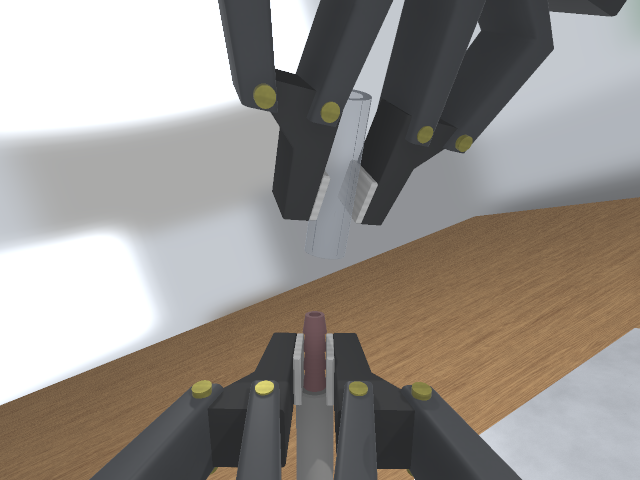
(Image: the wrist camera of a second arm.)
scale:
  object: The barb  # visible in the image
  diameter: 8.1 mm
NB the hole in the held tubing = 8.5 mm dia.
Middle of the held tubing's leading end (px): (324, 253)
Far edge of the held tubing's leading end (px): (324, 247)
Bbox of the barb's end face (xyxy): [305, 311, 324, 317]
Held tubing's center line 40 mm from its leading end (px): (344, 126)
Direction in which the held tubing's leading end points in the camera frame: [-0.14, 0.96, 0.23]
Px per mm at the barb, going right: 3.0
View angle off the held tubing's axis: 74 degrees
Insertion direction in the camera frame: [0.00, 0.99, 0.12]
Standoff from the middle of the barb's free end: 20.3 mm
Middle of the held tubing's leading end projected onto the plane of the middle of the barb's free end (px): (324, 311)
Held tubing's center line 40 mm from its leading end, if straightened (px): (324, 128)
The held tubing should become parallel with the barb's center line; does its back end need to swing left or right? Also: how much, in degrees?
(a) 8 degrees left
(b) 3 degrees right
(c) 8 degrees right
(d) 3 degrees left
a
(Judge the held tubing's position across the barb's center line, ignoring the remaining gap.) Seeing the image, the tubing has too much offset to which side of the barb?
The right
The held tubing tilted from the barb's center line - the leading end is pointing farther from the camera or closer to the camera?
Farther
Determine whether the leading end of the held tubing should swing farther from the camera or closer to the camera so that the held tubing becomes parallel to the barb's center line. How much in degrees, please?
Closer, 7 degrees
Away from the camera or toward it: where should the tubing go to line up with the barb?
Toward it
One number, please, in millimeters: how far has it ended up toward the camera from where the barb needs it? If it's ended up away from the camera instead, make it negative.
-2.3 mm
